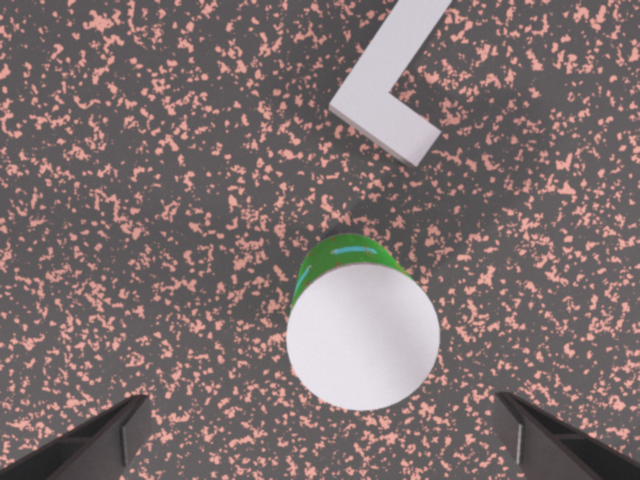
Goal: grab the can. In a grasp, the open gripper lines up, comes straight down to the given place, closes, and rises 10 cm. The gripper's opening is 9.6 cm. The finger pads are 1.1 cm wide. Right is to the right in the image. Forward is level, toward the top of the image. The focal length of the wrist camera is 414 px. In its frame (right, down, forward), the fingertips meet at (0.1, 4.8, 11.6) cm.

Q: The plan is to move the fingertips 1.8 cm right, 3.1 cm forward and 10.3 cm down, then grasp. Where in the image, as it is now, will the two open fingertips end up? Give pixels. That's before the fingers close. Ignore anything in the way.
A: (262, 244) and (448, 243)

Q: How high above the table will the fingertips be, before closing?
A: 9.0 cm

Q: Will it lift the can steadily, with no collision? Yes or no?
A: No
